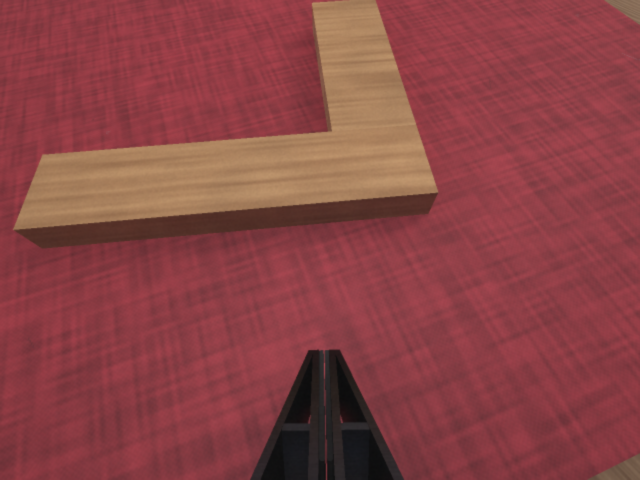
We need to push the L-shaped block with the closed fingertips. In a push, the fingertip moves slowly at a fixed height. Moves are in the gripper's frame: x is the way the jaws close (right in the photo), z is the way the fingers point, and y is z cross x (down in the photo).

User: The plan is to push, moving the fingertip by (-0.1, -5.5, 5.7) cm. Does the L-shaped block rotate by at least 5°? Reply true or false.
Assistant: true
